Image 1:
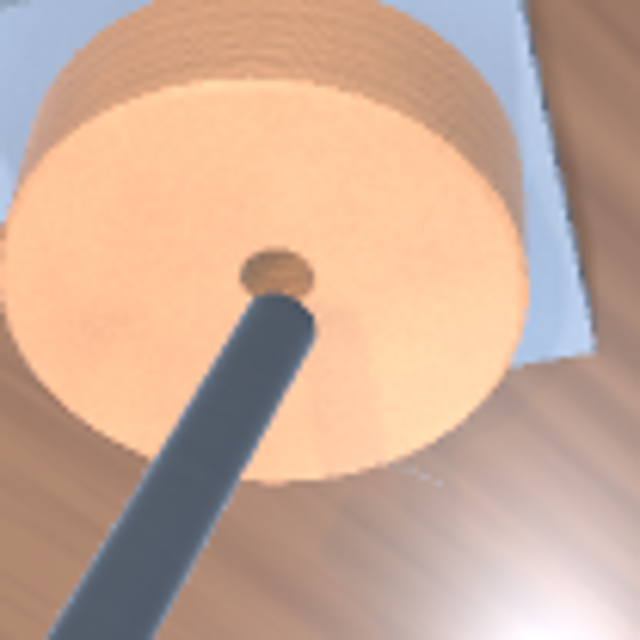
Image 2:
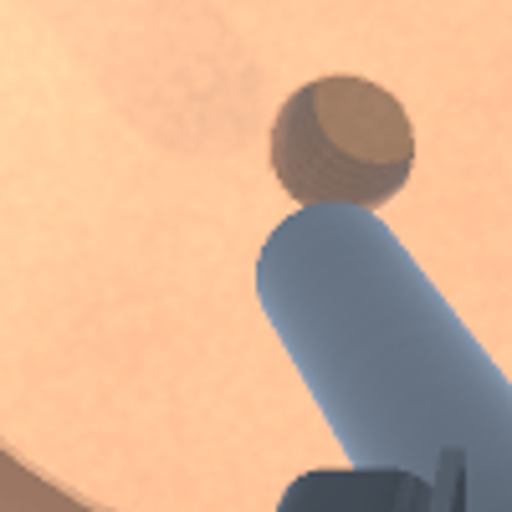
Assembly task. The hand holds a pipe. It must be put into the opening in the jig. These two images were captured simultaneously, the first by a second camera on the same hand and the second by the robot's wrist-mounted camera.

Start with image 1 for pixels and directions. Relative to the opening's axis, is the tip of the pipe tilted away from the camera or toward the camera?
Away
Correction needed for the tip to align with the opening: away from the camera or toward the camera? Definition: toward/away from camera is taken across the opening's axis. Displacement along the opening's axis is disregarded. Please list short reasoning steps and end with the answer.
Image 1: tip at (280, 325), opening at (276, 278)
Image 2: tip at (330, 274), opening at (341, 147)
Let g be the gap along the axis, d the offset away from image 1's camera, and s the offset to the right in image 1
s ≈ 0.8 mm
In image 1 it looks 4.4 mm out along the axis: 0.66 g + 0.75 d = 4.4
In image 2 it looks 3.4 mm across the axis (right is positive): -0.88 d - 0.48 s = 3.4
Solving: g = 11.6 mm, d = -4.3 mm
=> Away
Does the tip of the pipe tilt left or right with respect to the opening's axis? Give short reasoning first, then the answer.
Tip at (280, 325)
30 mm back along its center line: (169, 517)
If it were straight, that would be at (256, 565)
The difference has a component of 90.1 px left
At about 11.9 px/mm, that's 90.1 / 11.9 = 7.6 mm
Its back end leans asin(7.6 / 30) = 15° that way, so its tip points right
=> Right
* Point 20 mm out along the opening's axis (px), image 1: (262, 417)
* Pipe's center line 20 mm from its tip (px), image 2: (395, 371)
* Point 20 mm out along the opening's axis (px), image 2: (282, 224)
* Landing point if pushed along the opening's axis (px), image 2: (361, 227)
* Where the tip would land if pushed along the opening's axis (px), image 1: (288, 247)
